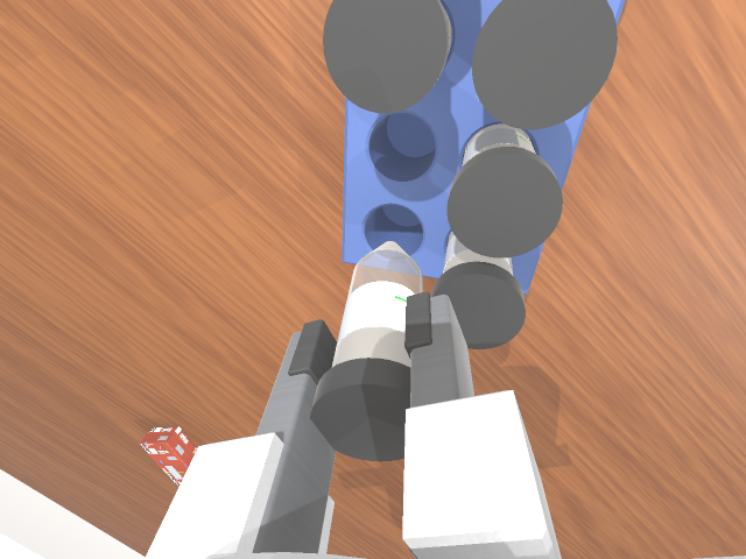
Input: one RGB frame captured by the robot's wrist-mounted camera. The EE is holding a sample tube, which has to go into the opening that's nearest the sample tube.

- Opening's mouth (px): (392, 234)
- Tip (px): (390, 247)
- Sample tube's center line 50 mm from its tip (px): (382, 325)
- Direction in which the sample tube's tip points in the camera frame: [0.09, -0.58, 0.81]
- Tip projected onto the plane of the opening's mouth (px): (395, 234)
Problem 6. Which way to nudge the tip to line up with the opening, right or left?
Left
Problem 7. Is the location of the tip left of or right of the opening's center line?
Right
